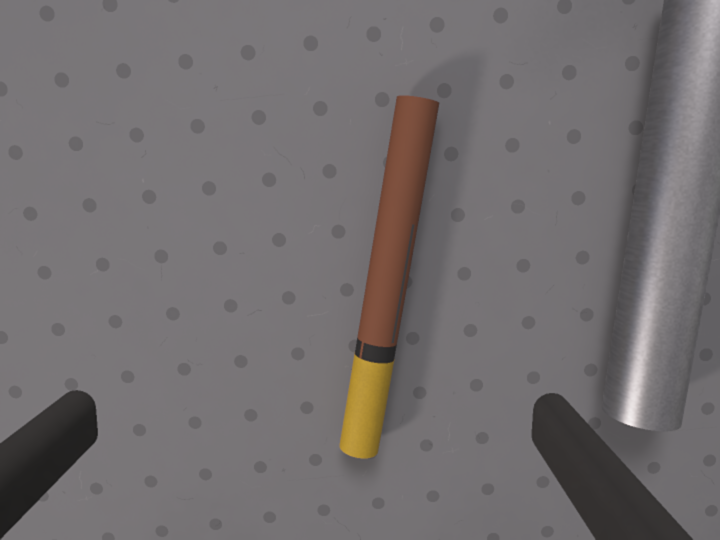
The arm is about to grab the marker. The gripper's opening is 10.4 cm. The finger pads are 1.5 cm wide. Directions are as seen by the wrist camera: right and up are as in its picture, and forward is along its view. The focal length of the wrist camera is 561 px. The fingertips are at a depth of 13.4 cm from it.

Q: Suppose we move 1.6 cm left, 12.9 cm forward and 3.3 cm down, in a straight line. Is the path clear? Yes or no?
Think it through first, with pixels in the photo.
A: Path of the gripper's tip: [314, 420] to [302, 417]
Height above the table: 9.7 cm to -2.4 cm
After 10.7 cm, a finger hits the table at [434, 402].
Answer: No

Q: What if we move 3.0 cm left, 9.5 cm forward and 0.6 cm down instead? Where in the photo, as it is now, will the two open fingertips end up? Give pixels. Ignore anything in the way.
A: [133, 372] and [388, 373]

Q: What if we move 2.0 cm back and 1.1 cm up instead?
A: [51, 391] and [562, 394]
